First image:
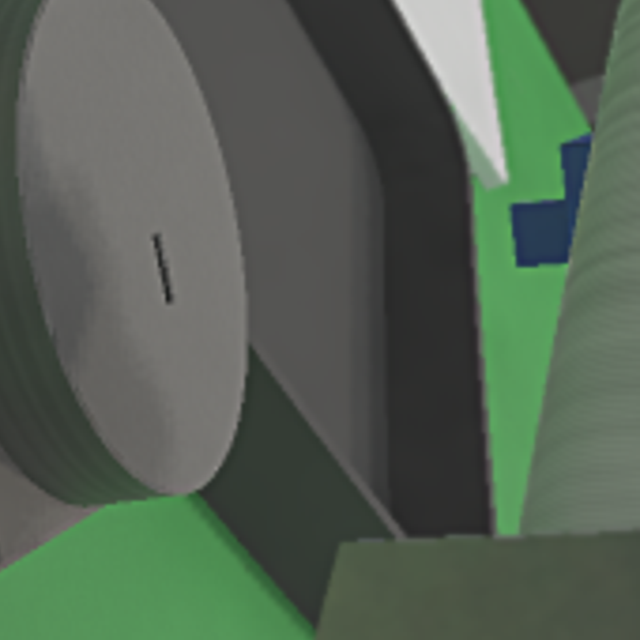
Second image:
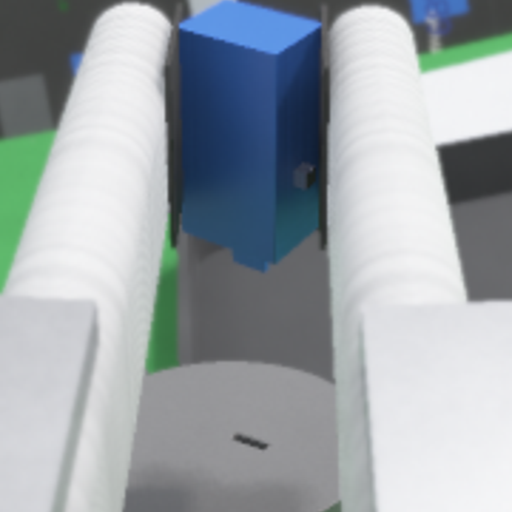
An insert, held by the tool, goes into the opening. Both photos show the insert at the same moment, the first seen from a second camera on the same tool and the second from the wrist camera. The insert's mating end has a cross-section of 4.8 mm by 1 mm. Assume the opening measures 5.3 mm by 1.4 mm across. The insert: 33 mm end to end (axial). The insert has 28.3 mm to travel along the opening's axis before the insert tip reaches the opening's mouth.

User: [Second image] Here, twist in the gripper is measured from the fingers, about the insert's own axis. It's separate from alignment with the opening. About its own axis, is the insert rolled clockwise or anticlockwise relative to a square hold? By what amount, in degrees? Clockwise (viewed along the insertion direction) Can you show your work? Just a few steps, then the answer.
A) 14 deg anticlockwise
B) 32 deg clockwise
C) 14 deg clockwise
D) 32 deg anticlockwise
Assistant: Across its leading end, its midline runs from (234, 260) to (267, 271)
Square in the fingers, that would run from (231, 265) to (270, 266)
So it's rolled about 32° clockwise
So: B
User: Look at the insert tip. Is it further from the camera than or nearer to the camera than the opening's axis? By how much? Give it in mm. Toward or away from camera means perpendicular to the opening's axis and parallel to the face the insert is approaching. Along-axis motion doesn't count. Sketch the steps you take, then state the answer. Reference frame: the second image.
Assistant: The second image: leading end at (250, 265), opening at (250, 440)
The first image: leading end at (514, 235), opening at (163, 267)
Let g be the gap along the axis, d the offset away from the second image's camera, and s the offset to the right in the second image
s ≈ 1.5 mm
In the second image it looks 22.0 mm out along the axis: 0.81 g + 0.58 d = 22.0
In the first image it looks 2.2 mm across the axis (down is positive): -0.64 d + 0.77 s = 2.2
Solving: g = 28.3 mm, d = -1.6 mm
So: Nearer, 1.6 mm
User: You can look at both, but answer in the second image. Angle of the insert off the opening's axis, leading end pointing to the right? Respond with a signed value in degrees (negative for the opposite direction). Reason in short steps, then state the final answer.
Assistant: Leading end at (250, 265)
30 mm back along its center line: (249, 48)
If it were straight, that would be at (238, 39)
The difference has a component of 10.4 px to the right
At about 8.65 px/mm, that's 10.4 / 8.65 = 1.2 mm
Its rear end leans asin(1.2 / 30) = 2° that way, so its leading end points to the left
So: -2
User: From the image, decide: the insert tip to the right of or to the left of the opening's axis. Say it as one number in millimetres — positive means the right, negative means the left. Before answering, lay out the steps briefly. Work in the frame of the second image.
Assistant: Leading end at (250, 265), opening at (250, 440)
Gap along the axis ≈ 28.3 mm
Pushed straight in, it lands at (261, 447)
Its miss has a component of 11.0 px to the right
Scale that way ≈ 7.51 px/mm
Offset = 11.0 / 7.51 = 1.5 mm
So: 1.5
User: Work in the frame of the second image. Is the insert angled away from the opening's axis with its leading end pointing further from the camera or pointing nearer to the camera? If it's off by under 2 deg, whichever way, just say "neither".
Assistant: Further
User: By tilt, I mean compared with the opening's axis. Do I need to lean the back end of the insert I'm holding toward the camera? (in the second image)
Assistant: No.
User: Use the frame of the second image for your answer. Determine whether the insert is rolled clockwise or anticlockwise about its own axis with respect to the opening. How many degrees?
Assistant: Anticlockwise, 1 deg
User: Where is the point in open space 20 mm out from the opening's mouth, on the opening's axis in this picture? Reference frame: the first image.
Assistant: (404, 225)
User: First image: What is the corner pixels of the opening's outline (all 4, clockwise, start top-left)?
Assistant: (153, 235), (160, 233), (174, 299), (167, 302)
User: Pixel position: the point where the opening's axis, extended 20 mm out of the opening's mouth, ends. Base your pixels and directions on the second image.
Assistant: (242, 316)
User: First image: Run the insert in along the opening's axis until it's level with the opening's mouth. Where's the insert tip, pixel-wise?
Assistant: (167, 296)
